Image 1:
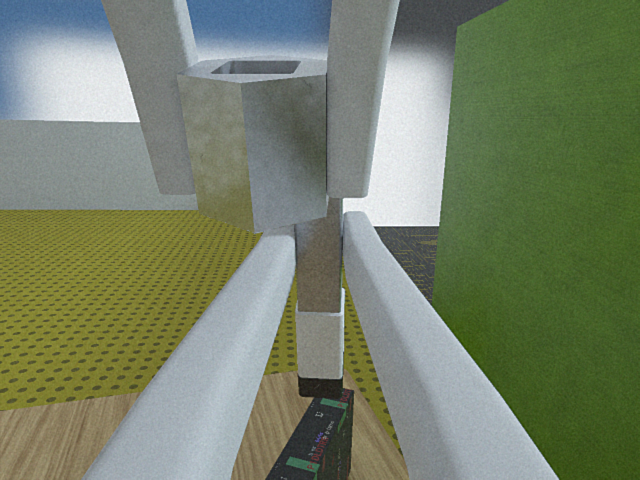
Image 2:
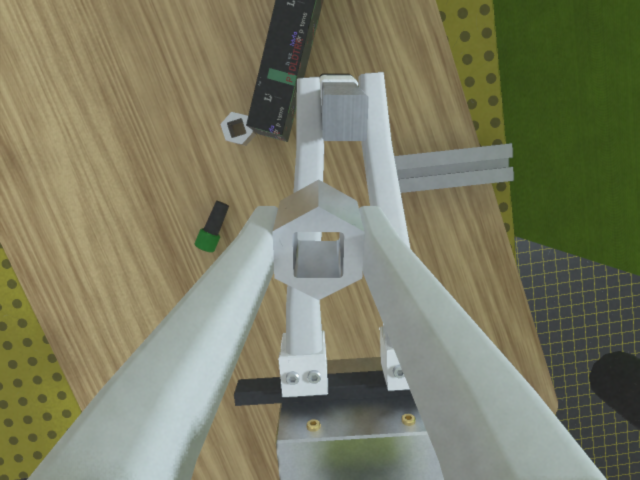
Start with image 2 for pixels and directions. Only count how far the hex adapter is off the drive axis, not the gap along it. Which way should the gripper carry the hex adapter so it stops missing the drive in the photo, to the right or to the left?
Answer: It should carry it to the right.
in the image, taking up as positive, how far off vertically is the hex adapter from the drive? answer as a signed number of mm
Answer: -30.7 mm
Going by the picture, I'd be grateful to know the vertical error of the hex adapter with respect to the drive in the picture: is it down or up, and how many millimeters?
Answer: Down, 30.7 mm
